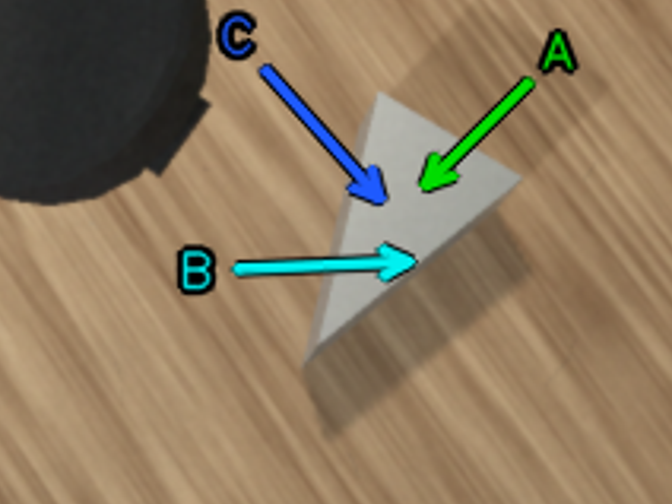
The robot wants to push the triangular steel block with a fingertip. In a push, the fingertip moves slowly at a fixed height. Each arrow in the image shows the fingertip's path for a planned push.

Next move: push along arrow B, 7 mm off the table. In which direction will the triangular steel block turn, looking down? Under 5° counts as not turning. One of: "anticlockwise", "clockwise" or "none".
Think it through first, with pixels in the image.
The push goes from (238, 269) to (409, 261).
In the image, it goes mostly right.
The center of mass is at (396, 218). Projected to the push's height, it's at (391, 226).
The push's line passes below the center of mass.
Pushing right, below the center of mass, turns it counterclockwise.
Answer: anticlockwise
